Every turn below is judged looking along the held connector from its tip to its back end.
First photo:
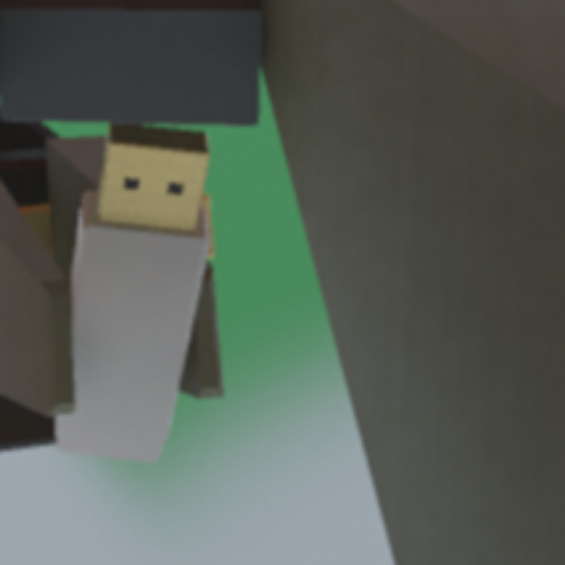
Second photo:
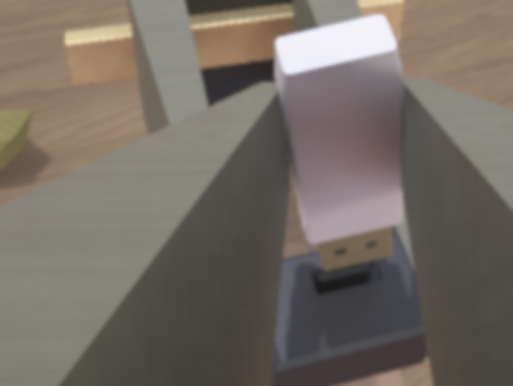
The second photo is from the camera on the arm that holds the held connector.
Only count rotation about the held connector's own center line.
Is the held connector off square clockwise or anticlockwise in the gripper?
clockwise
